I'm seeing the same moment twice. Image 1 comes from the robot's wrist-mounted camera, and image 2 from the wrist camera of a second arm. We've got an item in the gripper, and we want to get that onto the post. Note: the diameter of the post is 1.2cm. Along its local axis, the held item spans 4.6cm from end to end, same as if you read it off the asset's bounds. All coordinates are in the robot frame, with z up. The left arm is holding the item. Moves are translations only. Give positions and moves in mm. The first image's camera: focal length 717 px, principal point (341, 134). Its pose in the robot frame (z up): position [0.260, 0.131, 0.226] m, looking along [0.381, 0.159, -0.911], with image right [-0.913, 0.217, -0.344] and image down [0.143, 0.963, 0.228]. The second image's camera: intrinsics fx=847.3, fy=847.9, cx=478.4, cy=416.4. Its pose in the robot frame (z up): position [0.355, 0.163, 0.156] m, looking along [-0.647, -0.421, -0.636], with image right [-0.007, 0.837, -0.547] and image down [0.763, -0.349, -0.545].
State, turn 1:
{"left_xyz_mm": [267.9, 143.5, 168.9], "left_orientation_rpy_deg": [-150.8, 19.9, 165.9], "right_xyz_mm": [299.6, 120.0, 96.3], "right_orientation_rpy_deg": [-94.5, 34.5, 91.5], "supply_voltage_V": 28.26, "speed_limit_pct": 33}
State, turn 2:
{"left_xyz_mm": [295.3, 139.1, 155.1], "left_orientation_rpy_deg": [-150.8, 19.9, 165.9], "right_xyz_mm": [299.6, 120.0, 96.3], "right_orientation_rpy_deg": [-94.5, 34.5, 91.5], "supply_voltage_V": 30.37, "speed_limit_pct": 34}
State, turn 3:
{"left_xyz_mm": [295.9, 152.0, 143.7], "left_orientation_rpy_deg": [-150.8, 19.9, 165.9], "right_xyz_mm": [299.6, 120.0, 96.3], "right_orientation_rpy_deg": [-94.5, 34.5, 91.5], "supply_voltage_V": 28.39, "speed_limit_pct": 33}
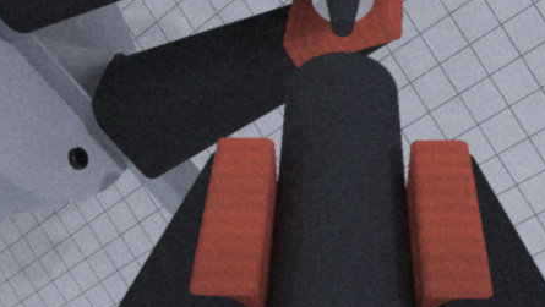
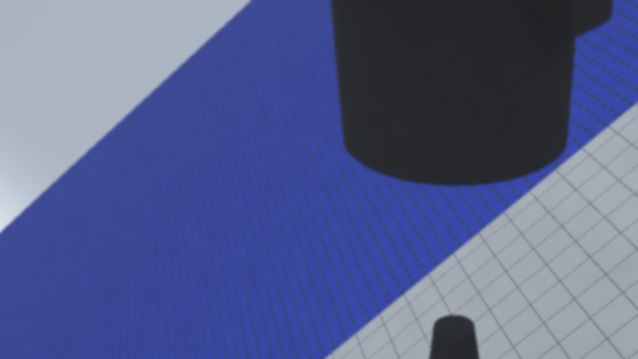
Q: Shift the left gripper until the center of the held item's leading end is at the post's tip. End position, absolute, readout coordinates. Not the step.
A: [298.6, 142.7, 130.3]
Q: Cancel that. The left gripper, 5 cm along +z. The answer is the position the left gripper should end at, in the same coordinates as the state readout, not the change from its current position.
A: [295.9, 152.0, 193.7]
